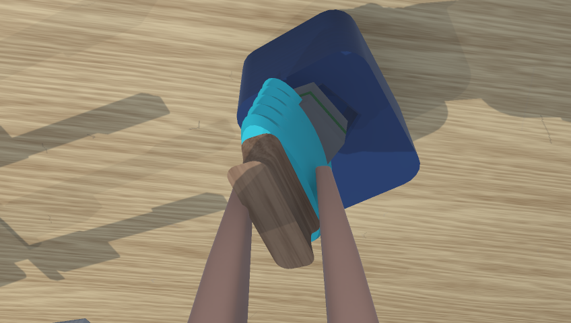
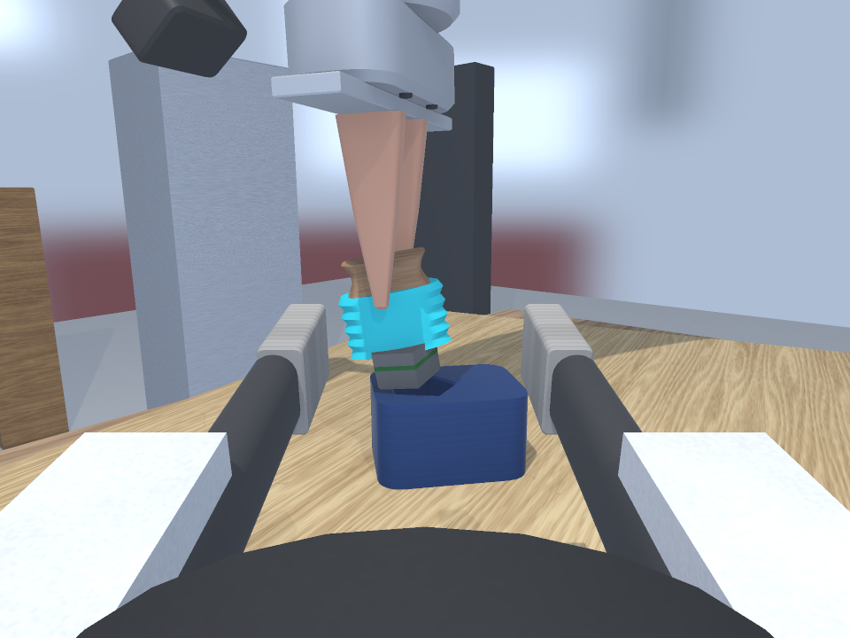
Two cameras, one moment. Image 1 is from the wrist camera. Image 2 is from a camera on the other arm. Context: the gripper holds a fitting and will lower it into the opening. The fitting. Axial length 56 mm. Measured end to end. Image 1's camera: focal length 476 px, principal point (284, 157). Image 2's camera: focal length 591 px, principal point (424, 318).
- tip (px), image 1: (303, 119)
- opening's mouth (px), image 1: (315, 123)
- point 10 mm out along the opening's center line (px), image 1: (317, 139)
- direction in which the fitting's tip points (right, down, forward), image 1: [0.18, -0.53, 0.83]
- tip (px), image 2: (406, 376)
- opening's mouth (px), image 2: (421, 384)
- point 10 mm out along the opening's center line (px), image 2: (421, 363)
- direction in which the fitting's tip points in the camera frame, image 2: [0.17, 0.92, 0.34]
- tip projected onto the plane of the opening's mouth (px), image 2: (406, 386)
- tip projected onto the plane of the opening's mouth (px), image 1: (303, 111)
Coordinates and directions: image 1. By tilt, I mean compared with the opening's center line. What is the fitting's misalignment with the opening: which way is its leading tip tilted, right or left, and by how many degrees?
Right, 10 degrees
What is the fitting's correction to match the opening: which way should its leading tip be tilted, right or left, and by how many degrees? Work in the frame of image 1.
Left, 10 degrees
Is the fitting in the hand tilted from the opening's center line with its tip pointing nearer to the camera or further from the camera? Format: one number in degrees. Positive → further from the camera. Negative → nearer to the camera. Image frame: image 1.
7
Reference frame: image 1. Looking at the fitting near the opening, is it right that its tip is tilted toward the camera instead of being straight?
No
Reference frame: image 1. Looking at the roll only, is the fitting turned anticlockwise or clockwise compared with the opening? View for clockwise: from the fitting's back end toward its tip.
clockwise
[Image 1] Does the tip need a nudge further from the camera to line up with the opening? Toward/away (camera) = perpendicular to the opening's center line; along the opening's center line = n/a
yes
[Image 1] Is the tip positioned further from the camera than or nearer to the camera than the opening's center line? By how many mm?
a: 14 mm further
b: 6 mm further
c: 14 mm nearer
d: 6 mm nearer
d
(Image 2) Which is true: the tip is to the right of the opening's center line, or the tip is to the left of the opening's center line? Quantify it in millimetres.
left, 7 mm
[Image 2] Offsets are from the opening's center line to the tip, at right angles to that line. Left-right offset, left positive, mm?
7 mm
